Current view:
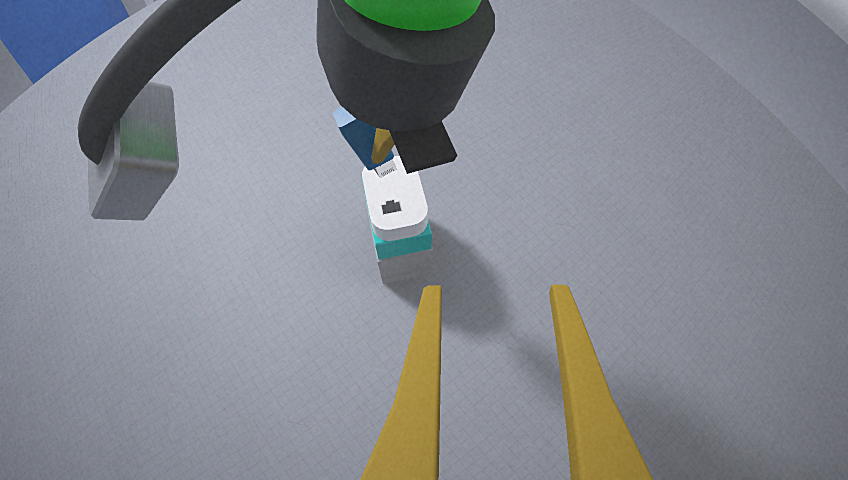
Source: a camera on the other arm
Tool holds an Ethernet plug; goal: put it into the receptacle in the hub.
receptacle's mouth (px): (391, 207)
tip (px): (387, 169)
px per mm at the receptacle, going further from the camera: 1.3
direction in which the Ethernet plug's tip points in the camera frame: [0.26, 0.37, 0.89]
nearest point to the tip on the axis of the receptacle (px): (387, 174)
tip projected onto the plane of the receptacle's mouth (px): (391, 203)
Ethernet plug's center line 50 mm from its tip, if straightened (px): (380, 111)
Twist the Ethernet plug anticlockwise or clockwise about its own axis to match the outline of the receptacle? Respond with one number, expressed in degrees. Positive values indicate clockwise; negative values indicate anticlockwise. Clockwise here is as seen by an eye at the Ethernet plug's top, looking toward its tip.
8.9
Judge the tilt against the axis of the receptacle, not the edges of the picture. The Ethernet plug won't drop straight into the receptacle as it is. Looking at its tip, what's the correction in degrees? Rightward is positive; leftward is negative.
-15.7°
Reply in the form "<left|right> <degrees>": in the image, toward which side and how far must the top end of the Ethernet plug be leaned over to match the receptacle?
right 15.7
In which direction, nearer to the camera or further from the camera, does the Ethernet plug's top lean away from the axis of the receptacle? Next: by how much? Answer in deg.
nearer, 1.5°
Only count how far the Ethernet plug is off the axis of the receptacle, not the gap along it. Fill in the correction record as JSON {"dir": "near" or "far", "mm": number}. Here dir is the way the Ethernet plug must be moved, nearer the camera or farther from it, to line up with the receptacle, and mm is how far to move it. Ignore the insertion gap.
{"dir": "near", "mm": 3.6}
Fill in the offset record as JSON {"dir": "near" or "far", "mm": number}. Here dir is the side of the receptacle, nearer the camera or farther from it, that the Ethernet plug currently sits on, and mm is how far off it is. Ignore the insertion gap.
{"dir": "far", "mm": 3.6}
